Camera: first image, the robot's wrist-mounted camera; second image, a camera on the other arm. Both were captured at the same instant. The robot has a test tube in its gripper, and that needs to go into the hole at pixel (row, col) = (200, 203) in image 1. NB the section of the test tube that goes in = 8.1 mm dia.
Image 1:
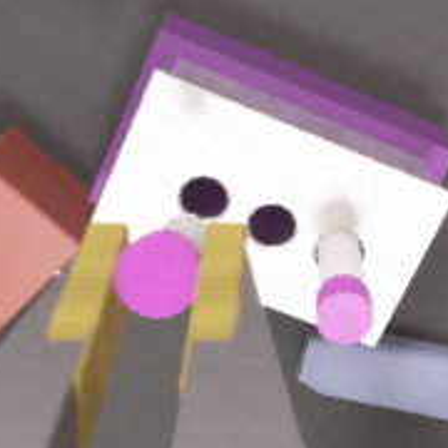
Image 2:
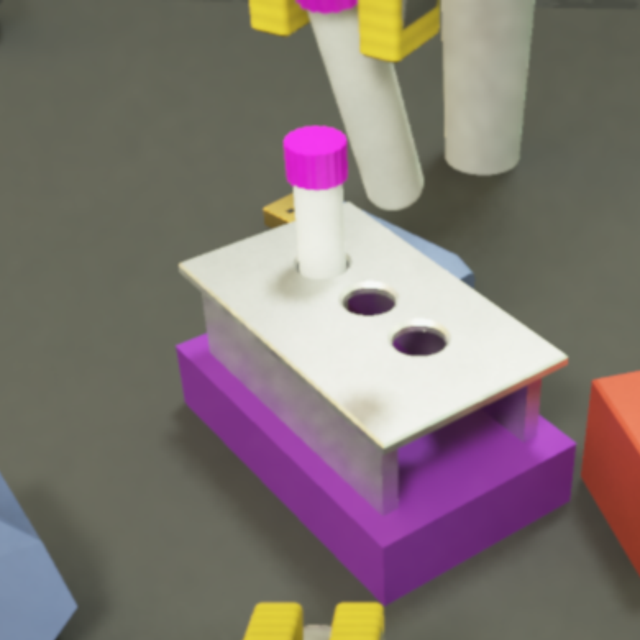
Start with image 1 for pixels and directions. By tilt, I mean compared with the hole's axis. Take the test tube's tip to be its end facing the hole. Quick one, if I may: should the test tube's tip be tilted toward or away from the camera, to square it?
Toward
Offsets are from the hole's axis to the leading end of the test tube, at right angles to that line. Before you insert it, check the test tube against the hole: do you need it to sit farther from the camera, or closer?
Farther
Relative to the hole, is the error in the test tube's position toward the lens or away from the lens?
Toward the lens
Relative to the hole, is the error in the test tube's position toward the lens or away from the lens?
Toward the lens
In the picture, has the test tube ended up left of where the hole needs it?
Yes
